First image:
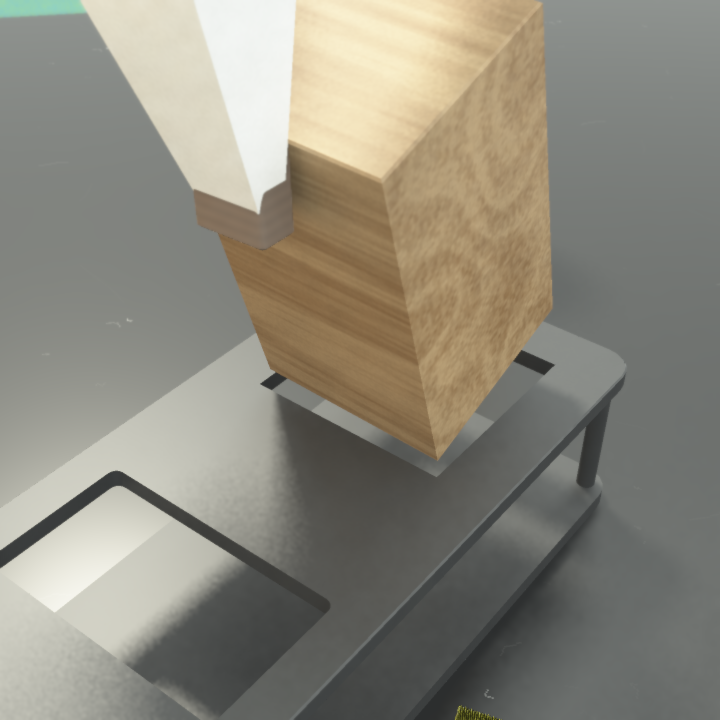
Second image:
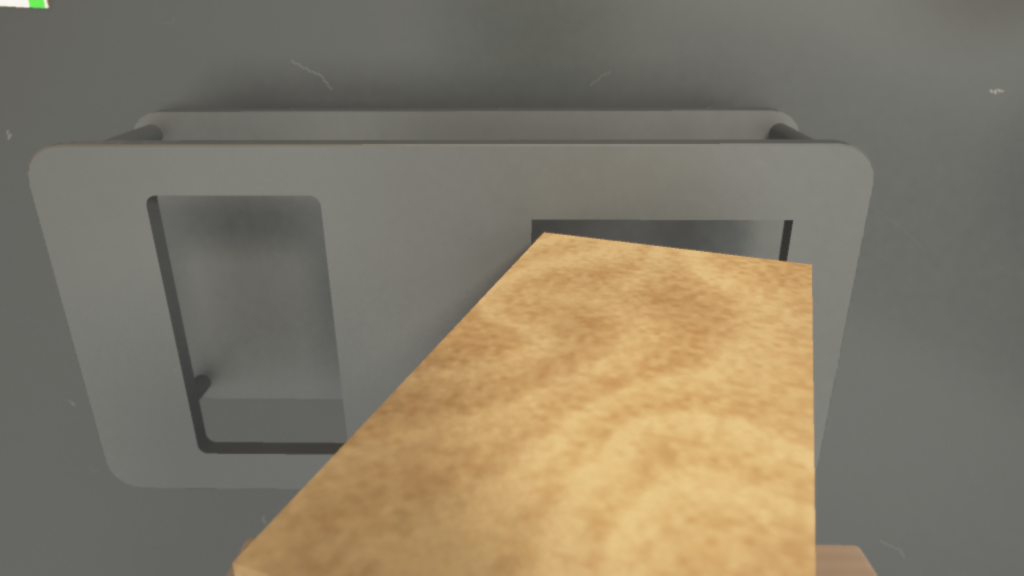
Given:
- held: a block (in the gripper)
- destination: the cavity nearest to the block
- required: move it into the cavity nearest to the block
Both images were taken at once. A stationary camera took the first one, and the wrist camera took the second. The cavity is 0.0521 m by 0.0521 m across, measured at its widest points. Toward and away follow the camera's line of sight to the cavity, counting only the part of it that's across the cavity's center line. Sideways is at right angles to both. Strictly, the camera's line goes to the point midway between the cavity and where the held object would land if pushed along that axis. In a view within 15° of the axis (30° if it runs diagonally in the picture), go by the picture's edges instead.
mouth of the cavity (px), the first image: [409, 374]
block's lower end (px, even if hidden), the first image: [410, 340]
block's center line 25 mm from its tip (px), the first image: [397, 274]
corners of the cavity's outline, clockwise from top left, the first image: [259, 384], [387, 290], [555, 364], [436, 477]
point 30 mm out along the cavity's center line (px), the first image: [415, 271]
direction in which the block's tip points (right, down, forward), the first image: [0.15, 0.57, 0.81]
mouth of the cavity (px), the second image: [652, 336]
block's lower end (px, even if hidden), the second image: [660, 360]
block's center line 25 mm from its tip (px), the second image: [634, 432]
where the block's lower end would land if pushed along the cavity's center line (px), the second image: [651, 336]
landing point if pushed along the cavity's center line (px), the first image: [409, 374]

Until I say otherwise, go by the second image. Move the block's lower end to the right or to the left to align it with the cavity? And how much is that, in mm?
right, 0.2 mm

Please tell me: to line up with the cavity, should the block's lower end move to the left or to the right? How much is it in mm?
right, 0.2 mm

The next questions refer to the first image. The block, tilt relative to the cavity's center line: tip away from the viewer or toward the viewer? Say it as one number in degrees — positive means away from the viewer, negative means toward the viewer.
+17.9

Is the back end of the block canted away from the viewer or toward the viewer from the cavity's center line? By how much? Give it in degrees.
toward, 17.9°
